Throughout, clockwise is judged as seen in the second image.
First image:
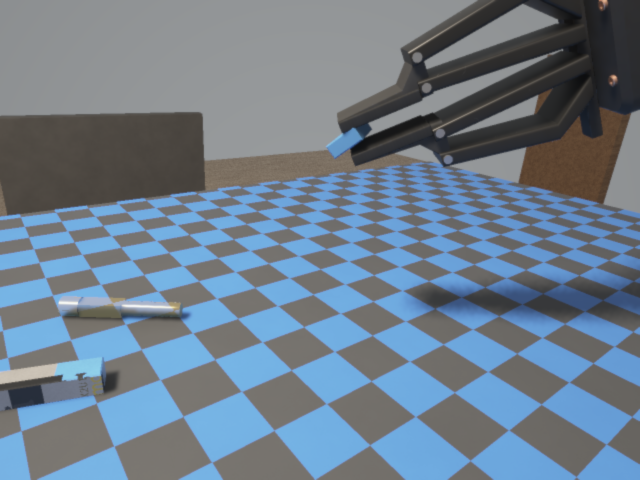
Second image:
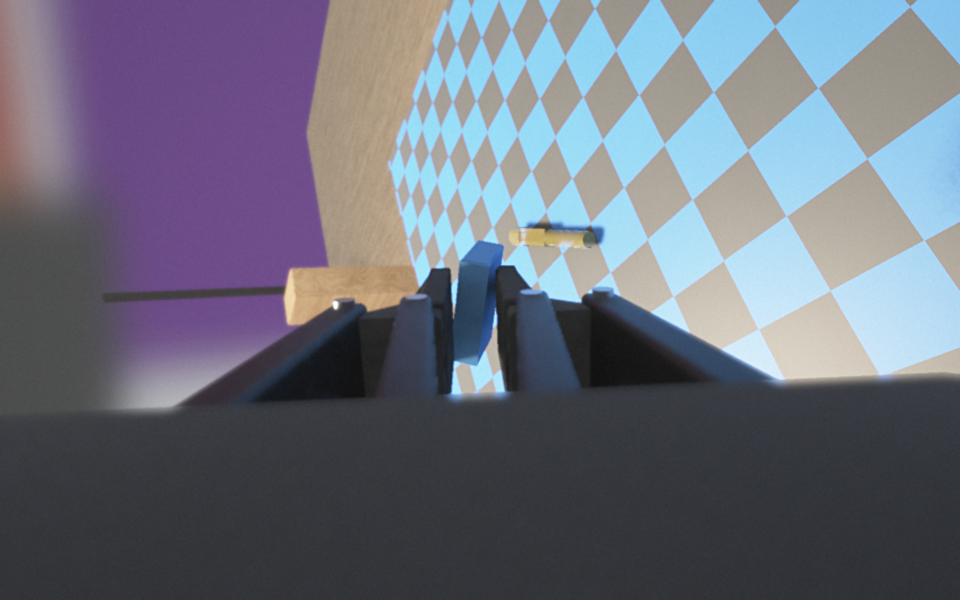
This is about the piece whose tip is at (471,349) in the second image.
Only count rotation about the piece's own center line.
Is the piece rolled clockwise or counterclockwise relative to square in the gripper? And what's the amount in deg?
clockwise, 16.1 degrees
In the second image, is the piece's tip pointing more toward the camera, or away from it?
away
